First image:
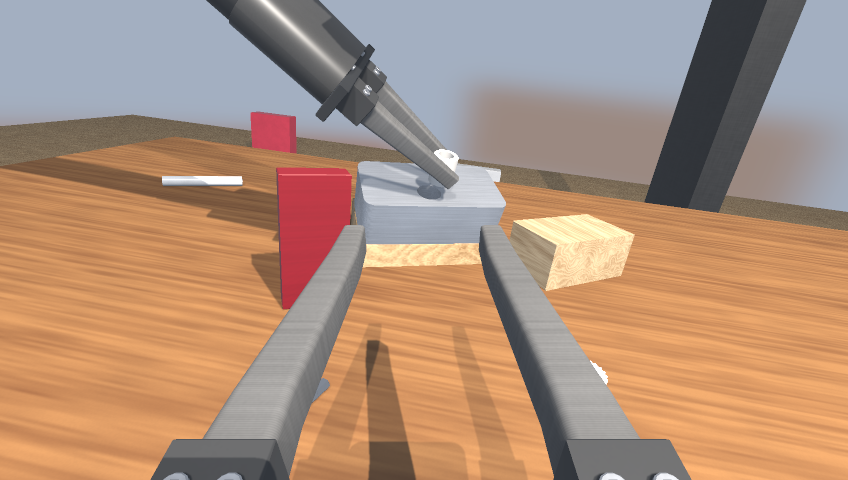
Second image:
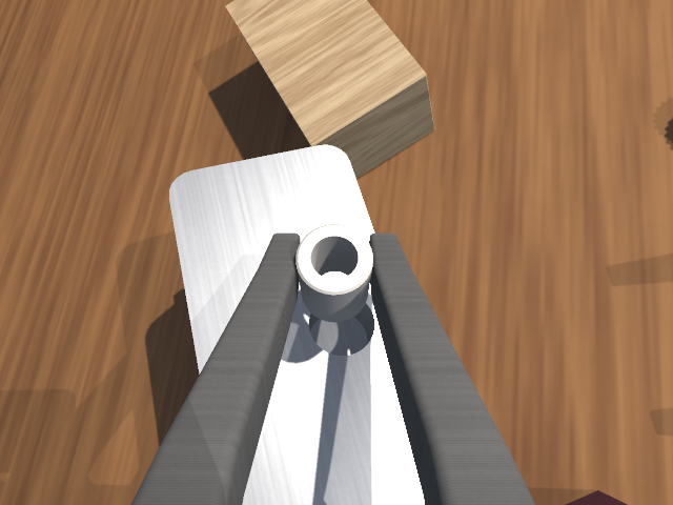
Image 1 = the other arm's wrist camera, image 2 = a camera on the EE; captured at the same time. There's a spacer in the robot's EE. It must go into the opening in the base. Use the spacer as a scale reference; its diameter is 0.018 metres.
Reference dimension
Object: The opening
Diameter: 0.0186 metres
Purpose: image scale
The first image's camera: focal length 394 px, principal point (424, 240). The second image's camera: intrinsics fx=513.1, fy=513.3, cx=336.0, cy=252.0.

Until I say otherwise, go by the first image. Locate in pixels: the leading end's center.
(440, 181)

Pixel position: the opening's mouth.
(429, 192)

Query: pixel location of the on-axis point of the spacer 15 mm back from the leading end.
(444, 163)

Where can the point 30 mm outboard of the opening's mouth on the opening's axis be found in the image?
(437, 157)

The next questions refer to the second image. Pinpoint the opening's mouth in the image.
(341, 323)

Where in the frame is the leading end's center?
(334, 290)

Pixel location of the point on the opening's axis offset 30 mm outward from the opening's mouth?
(350, 285)

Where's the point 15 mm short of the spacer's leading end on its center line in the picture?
(334, 268)

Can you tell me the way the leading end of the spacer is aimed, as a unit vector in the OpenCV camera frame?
[0.00, 0.42, 0.91]

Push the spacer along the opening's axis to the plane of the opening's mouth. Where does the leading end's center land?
(333, 302)

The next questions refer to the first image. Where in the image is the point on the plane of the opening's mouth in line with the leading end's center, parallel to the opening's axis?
(437, 191)

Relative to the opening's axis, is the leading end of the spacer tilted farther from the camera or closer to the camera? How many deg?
3° closer

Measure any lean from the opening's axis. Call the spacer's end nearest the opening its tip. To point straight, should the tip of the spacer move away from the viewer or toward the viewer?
away

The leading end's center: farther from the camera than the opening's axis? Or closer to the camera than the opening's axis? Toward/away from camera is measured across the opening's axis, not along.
Farther

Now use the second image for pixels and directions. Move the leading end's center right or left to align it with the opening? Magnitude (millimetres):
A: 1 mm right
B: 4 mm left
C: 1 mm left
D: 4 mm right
D
